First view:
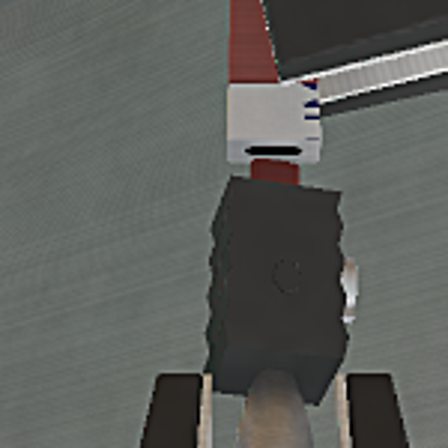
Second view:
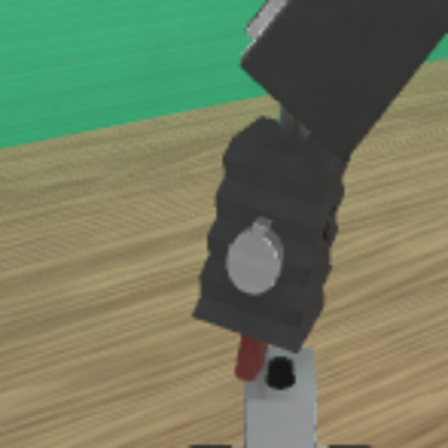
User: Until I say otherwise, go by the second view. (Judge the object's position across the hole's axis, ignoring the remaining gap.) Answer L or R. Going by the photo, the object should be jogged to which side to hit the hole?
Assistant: R

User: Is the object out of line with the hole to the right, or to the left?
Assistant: left

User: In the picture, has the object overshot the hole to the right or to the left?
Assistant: It has overshot to the left.

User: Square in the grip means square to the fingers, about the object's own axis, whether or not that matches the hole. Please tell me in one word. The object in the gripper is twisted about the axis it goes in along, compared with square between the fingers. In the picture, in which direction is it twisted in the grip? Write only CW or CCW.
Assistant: CW

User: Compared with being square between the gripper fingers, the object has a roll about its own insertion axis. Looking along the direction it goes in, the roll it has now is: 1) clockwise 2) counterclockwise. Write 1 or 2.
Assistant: 1

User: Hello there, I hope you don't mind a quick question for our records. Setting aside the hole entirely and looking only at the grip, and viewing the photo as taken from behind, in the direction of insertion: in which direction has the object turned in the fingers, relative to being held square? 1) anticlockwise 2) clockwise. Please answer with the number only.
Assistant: 2

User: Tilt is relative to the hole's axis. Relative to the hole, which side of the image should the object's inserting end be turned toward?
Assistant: Right

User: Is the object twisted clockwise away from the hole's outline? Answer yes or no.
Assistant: Yes
